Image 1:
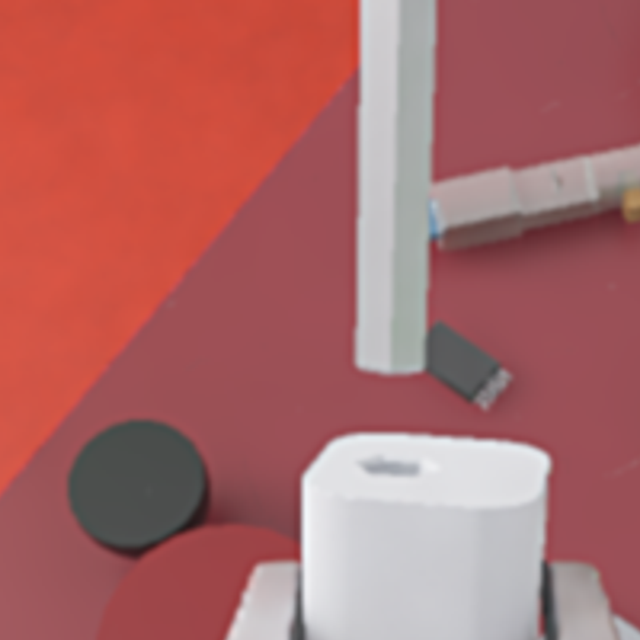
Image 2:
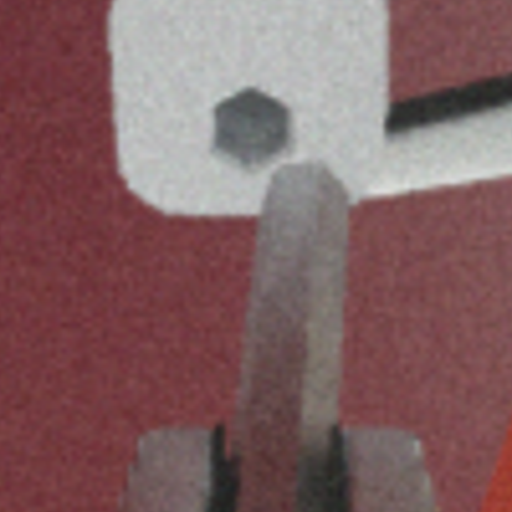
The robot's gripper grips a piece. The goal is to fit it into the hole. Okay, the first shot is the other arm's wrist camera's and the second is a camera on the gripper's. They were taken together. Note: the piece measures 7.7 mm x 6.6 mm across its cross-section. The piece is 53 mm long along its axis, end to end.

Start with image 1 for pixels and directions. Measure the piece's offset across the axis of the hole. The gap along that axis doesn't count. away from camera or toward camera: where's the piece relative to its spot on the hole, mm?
toward camera, 5.1 mm
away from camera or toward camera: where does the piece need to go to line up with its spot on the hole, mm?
away from camera, 5.1 mm
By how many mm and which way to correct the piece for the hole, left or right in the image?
0.9 mm right
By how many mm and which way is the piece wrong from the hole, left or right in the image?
0.9 mm left
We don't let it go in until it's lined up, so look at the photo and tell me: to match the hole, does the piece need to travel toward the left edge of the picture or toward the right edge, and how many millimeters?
Toward the right edge, 0.9 mm
